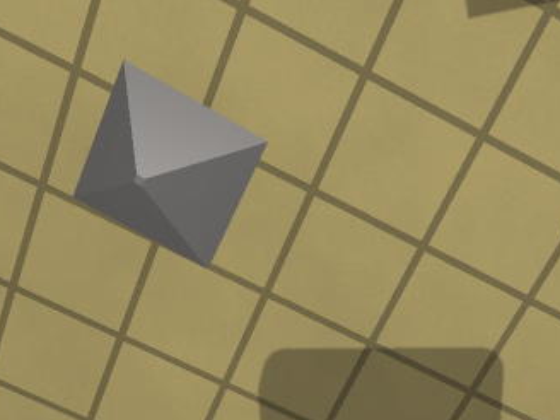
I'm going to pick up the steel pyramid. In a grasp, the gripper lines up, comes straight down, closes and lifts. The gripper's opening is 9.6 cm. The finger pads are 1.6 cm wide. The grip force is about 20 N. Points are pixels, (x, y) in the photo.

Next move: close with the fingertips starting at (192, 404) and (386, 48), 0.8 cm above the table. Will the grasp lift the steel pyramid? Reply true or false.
false
